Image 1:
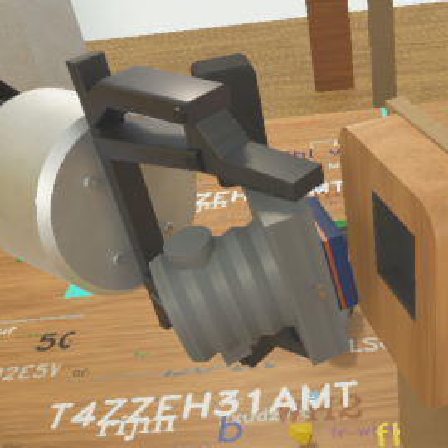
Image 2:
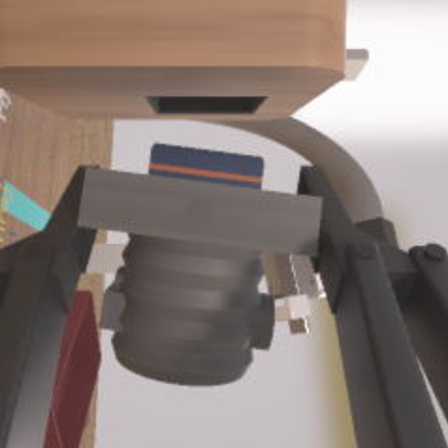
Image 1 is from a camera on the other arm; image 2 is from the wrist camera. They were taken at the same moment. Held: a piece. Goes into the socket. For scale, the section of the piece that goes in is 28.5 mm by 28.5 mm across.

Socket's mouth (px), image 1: [393, 255]
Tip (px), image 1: [337, 248]
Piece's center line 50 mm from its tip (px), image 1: [199, 303]
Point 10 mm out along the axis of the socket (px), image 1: [365, 263]
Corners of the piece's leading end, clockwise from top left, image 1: [316, 197], [342, 234], [359, 300], [333, 260]
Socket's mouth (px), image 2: [205, 106]
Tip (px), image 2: [207, 153]
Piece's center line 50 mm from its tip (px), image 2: [184, 328]
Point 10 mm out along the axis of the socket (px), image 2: [205, 139]
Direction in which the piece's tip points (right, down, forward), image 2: [0.13, -0.99, -0.04]
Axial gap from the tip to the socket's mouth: 15 mm
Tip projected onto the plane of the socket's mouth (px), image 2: [207, 99]
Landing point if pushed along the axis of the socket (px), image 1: [378, 237]
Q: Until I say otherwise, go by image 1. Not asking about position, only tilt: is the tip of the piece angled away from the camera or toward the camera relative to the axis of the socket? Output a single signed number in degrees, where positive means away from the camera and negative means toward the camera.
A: -5
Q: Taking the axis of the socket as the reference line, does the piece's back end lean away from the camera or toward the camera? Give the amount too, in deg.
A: Away, 5°
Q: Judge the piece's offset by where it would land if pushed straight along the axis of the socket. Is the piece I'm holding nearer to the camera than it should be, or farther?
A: It's farther than it should be.
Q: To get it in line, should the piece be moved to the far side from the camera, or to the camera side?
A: To the camera side, 10 mm.
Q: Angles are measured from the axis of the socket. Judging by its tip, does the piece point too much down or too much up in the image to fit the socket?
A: up
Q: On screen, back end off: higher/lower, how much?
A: Lower, 6°
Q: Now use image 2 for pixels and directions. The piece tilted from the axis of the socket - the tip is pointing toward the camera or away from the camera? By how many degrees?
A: Away, 1°
